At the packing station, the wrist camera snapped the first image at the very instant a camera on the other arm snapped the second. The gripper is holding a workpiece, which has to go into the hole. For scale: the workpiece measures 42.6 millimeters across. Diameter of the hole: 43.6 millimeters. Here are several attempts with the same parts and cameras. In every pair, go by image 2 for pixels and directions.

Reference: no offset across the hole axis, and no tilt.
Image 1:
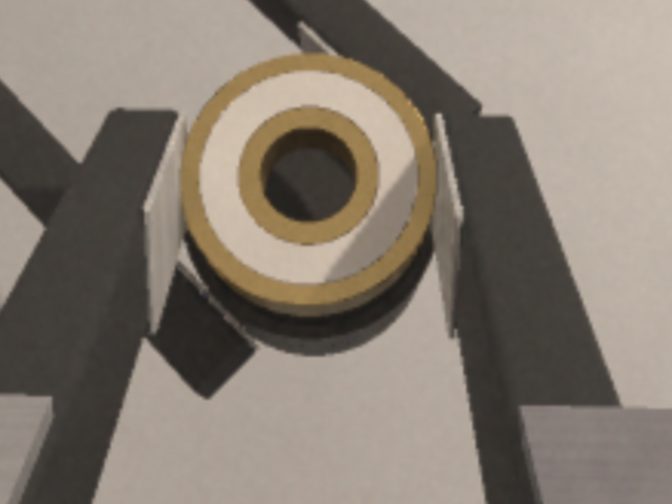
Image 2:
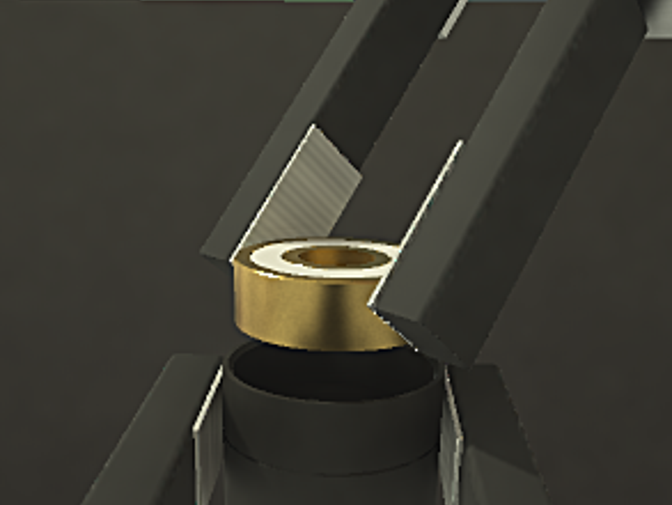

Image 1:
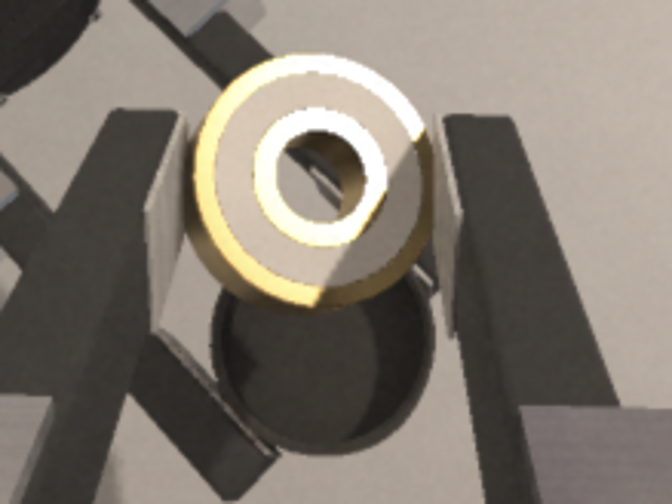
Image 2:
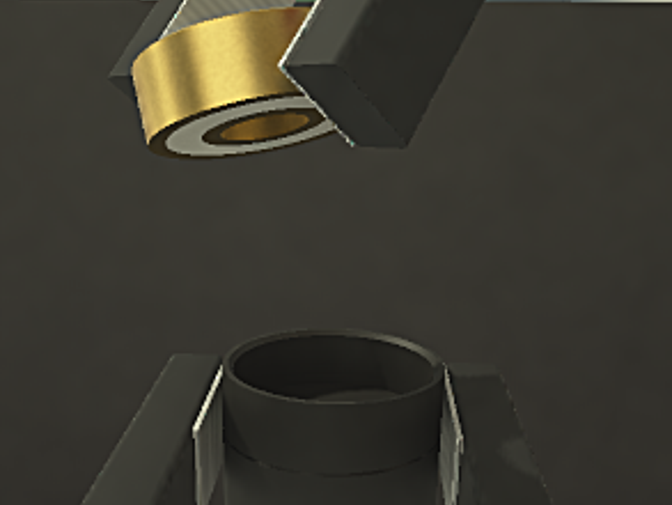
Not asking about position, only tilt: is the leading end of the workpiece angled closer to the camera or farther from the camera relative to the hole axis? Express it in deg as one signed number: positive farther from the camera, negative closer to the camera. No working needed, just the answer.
-17

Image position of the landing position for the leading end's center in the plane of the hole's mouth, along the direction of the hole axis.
(265, 383)

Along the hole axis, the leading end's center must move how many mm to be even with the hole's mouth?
50.1 mm

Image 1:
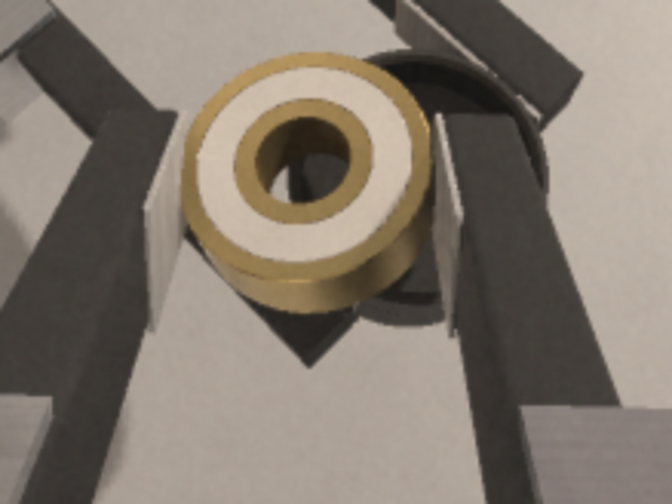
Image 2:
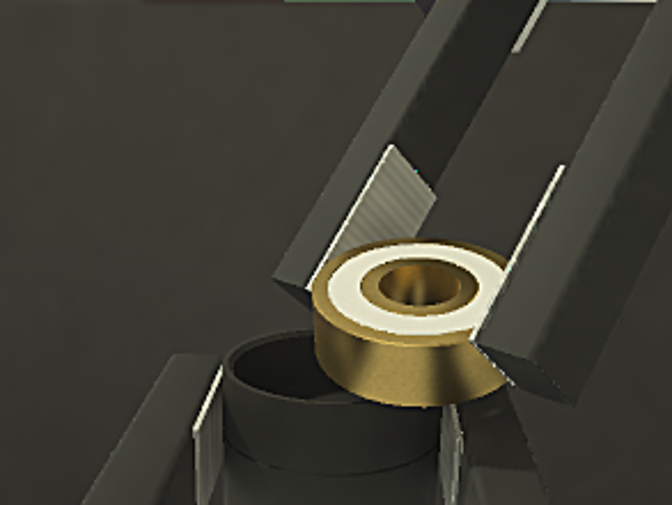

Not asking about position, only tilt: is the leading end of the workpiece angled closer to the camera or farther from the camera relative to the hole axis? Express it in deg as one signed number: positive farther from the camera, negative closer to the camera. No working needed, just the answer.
+15

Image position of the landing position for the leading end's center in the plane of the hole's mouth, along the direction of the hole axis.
(416, 378)

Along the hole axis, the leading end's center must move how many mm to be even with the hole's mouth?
7.8 mm

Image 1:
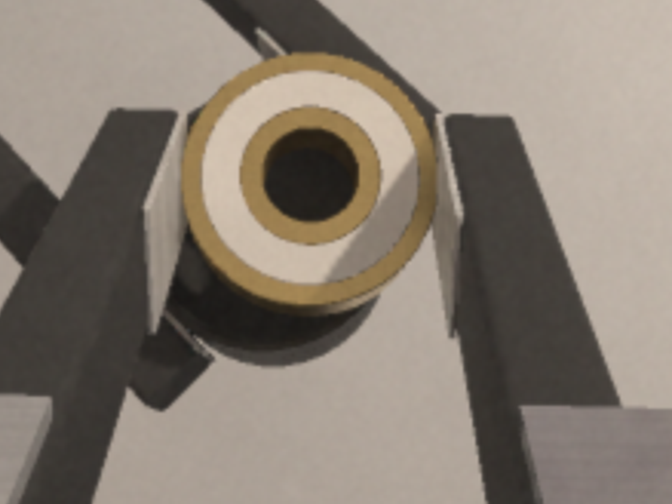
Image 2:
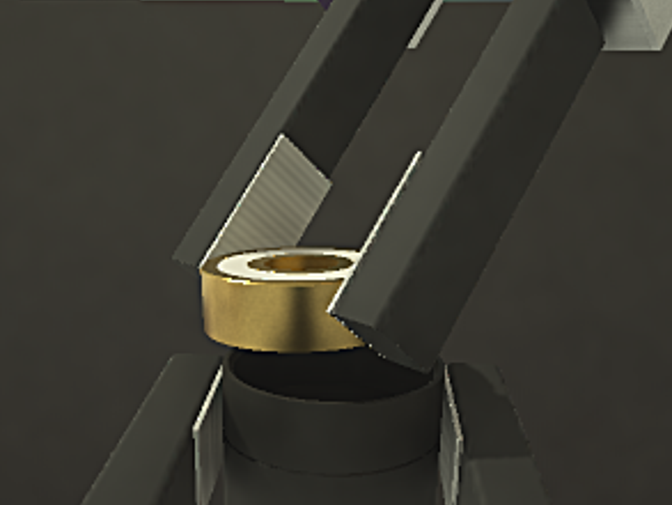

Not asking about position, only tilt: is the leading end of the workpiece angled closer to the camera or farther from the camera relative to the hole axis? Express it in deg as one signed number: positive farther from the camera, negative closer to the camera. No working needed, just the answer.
-2

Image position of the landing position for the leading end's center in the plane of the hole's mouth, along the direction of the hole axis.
(302, 354)

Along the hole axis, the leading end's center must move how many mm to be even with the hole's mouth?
7.1 mm

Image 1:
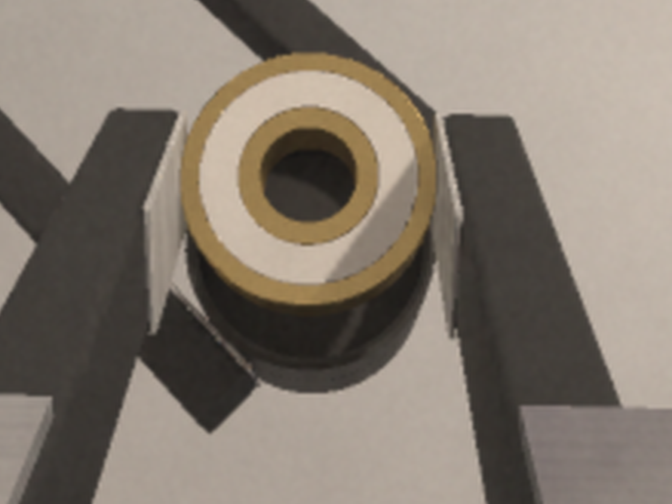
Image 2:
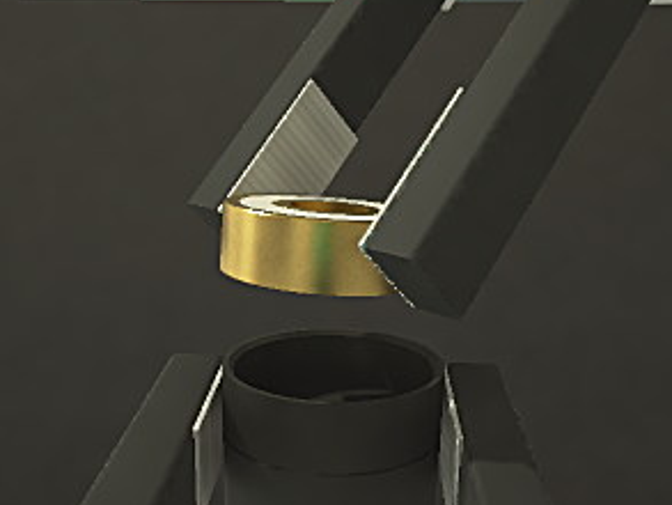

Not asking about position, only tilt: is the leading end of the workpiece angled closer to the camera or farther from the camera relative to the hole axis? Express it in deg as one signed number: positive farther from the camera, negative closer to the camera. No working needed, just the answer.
-2

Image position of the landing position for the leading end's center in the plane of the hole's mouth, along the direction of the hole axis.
(322, 364)

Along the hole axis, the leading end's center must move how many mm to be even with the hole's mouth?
20.4 mm
